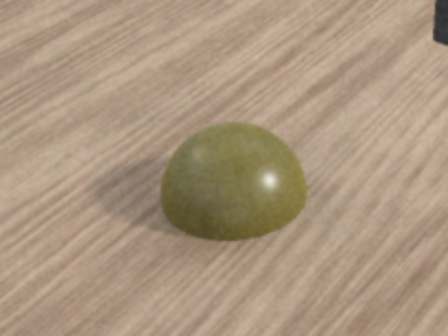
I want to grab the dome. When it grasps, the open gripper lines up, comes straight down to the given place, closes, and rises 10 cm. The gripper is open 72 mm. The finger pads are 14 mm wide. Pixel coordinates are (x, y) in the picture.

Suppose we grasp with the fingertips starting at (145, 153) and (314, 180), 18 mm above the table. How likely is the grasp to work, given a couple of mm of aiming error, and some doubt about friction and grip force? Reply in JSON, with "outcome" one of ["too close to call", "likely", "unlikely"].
{"outcome": "too close to call"}
